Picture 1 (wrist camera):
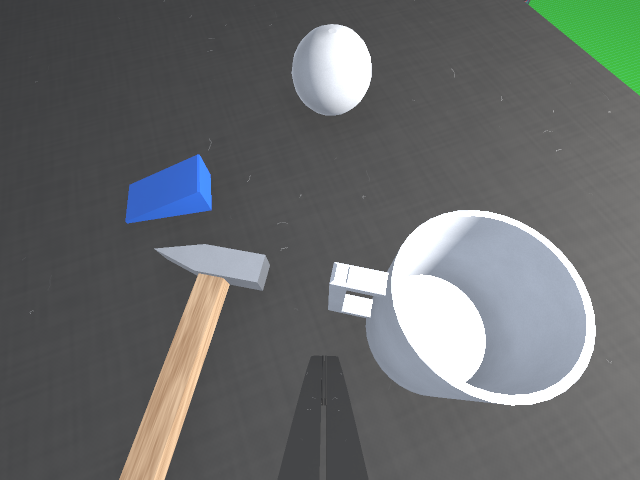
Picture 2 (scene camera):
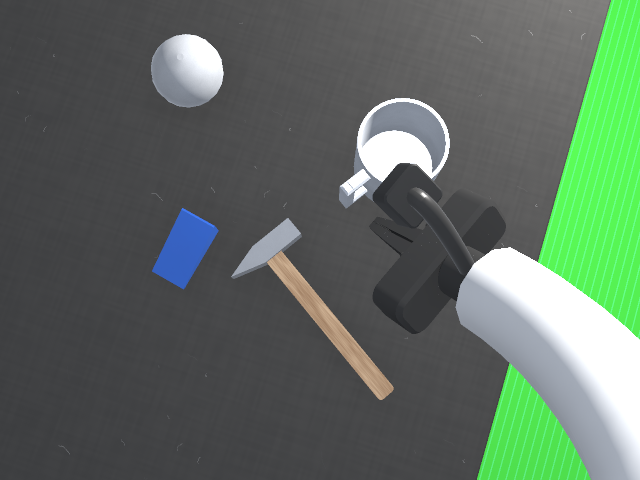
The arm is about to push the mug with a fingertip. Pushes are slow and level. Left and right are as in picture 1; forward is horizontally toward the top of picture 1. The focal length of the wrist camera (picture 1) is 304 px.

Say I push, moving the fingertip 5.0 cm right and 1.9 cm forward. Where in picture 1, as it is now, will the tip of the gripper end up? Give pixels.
(424, 318)

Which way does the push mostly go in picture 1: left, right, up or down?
right

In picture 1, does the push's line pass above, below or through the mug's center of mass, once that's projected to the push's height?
Through it

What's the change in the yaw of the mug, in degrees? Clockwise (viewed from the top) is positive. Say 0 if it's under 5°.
0
